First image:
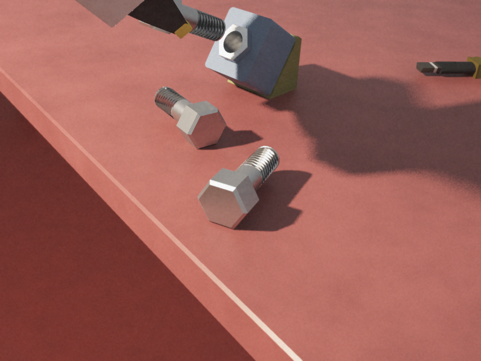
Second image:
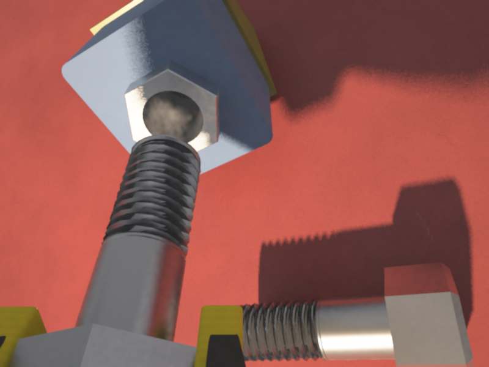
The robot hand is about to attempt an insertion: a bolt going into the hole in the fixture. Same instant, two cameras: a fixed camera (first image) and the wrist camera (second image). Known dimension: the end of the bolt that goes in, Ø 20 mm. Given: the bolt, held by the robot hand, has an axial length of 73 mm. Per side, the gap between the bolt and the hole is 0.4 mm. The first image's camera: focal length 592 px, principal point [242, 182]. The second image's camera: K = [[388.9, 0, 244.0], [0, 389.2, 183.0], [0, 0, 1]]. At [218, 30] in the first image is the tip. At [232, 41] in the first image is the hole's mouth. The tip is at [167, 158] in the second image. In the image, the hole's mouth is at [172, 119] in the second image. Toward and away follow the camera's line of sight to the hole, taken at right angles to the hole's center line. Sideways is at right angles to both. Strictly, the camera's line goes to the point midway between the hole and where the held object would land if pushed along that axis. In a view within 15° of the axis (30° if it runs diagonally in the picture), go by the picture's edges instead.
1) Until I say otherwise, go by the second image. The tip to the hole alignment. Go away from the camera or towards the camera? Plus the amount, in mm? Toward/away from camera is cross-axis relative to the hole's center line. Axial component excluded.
away, 3.5 mm
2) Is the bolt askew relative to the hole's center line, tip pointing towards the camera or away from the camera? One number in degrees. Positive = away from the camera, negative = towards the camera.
-11.2
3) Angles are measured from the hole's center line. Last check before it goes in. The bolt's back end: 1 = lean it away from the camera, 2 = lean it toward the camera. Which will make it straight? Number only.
2
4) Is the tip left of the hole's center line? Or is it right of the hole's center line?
right
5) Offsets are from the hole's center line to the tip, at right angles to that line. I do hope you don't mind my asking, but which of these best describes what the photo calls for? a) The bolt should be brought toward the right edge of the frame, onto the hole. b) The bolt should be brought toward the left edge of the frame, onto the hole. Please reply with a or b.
b
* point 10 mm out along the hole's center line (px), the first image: [226, 37]
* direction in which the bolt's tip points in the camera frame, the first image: [0.69, 0.07, 0.72]
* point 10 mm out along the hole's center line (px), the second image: [167, 134]
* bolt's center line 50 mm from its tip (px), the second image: [124, 339]
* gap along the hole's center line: 27.6 mm
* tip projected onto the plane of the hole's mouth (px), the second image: [181, 112]
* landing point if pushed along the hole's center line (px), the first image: [236, 42]
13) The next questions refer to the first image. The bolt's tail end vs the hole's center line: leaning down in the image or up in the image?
down
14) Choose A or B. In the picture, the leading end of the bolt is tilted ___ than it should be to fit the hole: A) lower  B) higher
B
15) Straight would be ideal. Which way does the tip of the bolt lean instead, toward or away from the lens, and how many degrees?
Toward the lens, 5.1°
